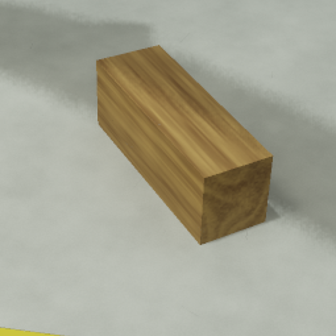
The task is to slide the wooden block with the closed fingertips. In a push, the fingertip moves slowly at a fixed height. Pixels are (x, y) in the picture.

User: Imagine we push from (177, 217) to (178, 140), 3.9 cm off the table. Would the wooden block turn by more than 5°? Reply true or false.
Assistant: true
